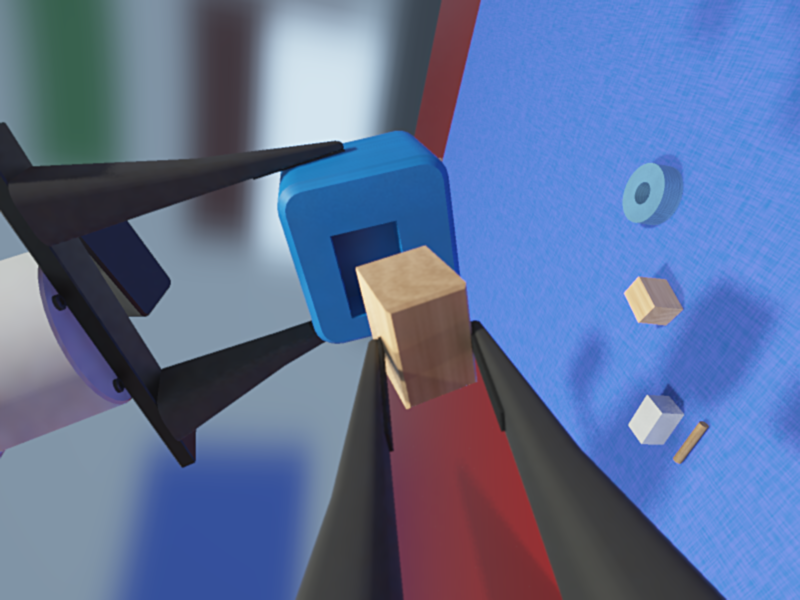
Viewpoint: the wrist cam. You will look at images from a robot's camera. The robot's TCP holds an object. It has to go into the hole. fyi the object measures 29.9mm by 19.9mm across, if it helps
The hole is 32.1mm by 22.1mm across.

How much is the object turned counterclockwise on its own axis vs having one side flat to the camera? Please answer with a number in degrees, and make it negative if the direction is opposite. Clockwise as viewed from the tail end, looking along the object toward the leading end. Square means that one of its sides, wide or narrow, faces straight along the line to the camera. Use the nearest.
-22
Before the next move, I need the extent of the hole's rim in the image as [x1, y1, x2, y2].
[329, 220, 412, 318]
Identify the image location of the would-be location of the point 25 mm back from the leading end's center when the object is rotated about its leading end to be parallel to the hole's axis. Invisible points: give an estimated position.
(419, 353)
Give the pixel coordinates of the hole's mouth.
(373, 271)
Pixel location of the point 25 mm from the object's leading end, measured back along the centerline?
(434, 348)
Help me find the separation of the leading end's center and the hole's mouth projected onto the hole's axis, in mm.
28.6 mm
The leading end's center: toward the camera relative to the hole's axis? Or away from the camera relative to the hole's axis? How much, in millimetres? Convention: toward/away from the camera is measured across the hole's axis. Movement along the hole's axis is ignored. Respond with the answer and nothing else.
toward, 2.8 mm
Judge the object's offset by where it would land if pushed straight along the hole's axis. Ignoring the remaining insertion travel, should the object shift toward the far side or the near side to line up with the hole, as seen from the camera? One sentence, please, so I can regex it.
It should shift toward the far side.
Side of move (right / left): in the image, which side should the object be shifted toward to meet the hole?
Left
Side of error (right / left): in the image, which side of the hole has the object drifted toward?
Right
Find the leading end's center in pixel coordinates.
(399, 302)
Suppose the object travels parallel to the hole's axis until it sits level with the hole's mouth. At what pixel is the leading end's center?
(383, 260)
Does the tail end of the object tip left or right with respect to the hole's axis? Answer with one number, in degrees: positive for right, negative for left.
+9
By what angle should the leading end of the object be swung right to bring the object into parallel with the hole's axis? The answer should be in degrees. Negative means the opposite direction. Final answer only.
+9
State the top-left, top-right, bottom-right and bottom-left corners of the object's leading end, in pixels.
(358, 268), (421, 248), (435, 331), (379, 351)
